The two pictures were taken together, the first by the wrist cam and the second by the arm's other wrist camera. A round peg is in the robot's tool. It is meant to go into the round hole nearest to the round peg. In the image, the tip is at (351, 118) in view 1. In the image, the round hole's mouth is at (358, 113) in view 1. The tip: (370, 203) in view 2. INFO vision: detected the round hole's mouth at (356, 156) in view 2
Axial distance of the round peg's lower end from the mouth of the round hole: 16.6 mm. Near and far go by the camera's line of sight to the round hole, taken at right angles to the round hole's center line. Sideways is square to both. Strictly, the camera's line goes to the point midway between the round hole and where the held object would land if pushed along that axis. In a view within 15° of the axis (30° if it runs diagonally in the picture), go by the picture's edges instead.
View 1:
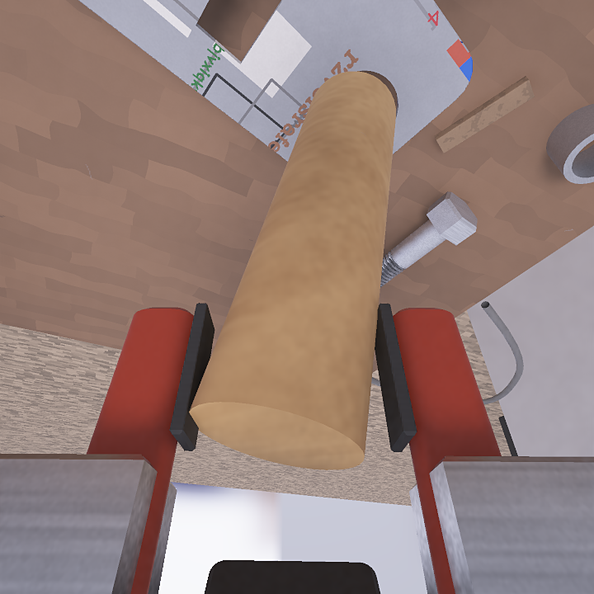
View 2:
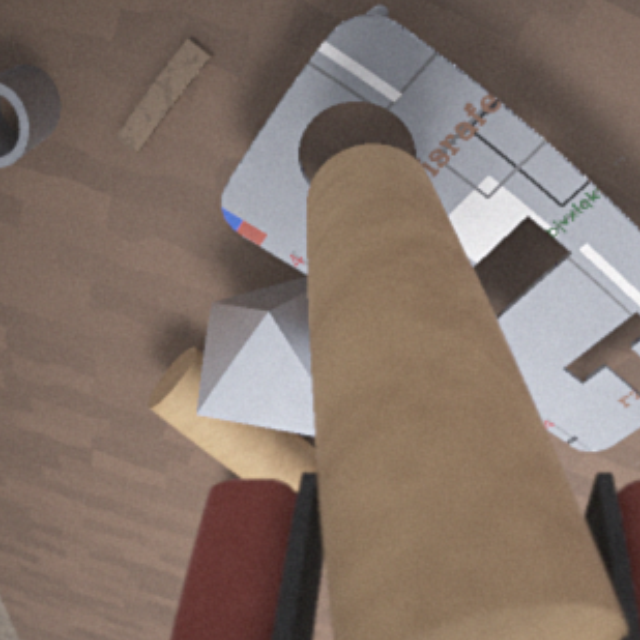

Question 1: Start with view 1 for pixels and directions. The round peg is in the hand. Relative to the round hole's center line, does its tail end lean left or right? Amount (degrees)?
Left, 11.4°
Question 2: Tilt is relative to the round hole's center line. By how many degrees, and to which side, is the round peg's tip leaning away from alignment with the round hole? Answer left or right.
11.4 degrees, right
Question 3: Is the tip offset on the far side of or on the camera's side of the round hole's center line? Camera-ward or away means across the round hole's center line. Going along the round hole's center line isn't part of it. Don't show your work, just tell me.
Camera's side
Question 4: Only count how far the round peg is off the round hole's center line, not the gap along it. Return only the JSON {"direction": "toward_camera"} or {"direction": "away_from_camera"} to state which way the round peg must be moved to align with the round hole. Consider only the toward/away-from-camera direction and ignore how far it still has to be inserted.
{"direction": "away_from_camera"}
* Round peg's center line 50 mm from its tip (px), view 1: (329, 209)
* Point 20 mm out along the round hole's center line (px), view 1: (364, 140)
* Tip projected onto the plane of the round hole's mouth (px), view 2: (378, 177)
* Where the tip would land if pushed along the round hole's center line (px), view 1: (347, 97)
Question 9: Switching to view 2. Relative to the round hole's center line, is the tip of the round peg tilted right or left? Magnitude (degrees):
Left, 11.1°
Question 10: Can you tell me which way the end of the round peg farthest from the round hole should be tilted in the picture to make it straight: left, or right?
Left
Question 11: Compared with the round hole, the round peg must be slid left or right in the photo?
Left
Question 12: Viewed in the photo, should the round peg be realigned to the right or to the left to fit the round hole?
Left
